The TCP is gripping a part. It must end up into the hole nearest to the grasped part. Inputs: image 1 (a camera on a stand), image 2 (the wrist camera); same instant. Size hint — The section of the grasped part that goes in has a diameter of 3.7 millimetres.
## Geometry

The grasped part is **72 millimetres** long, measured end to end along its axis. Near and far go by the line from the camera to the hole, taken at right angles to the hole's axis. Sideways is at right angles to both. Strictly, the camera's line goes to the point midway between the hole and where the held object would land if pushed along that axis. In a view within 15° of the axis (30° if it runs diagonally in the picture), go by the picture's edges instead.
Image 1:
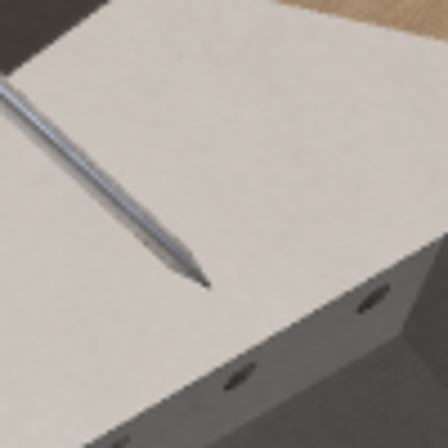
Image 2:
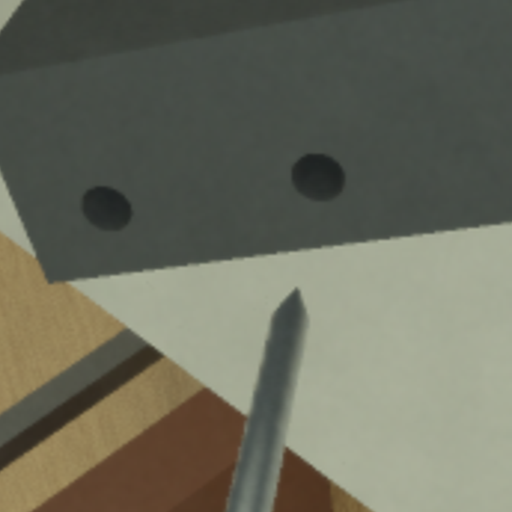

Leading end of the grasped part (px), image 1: [211, 288]
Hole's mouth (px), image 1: [240, 376]
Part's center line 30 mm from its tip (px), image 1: [41, 130]
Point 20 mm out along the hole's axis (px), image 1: [139, 264]
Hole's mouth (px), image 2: [318, 177]
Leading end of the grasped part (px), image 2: [297, 290]
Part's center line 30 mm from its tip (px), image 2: [254, 484]
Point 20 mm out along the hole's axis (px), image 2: [274, 292]
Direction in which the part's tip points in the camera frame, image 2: [0.14, -0.62, 0.77]
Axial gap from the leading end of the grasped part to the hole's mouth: 10.5 mm
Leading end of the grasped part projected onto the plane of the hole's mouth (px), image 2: [318, 231]
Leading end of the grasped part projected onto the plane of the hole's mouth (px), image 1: [263, 346]
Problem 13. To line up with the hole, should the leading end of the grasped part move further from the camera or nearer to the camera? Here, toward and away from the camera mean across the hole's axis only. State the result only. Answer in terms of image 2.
Nearer
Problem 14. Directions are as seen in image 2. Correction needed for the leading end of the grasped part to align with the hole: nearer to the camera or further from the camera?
Nearer
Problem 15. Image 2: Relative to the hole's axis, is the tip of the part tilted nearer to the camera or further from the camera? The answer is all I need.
Further
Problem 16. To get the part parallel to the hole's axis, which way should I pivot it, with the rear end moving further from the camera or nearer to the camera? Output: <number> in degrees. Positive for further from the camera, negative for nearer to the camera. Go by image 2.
3.8
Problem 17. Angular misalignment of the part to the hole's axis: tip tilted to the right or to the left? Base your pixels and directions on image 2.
Left
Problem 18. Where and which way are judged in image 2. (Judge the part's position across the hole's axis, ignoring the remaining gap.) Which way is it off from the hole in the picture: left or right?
Right
